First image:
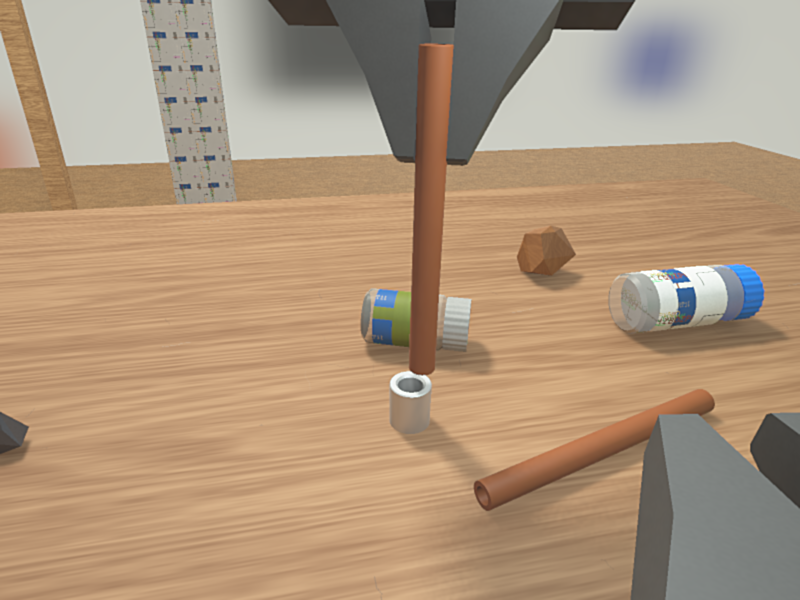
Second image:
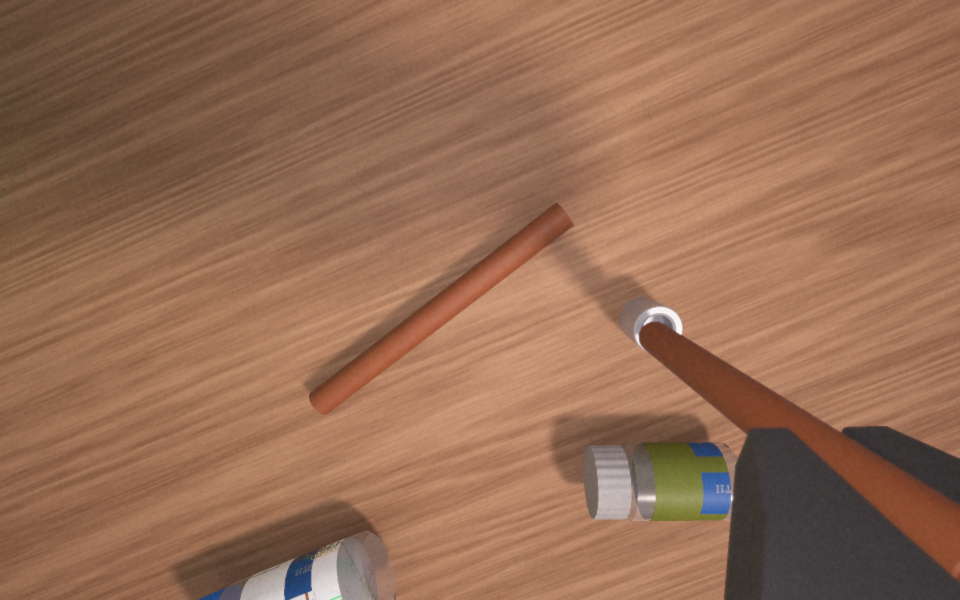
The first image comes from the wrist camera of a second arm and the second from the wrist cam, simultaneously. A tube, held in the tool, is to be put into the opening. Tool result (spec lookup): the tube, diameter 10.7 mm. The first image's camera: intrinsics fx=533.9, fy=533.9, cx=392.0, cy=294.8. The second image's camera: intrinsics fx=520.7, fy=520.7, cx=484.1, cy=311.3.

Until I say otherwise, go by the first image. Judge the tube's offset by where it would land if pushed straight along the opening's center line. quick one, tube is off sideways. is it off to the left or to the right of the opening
to the right

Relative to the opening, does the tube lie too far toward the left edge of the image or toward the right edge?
It lies too far toward the right edge.
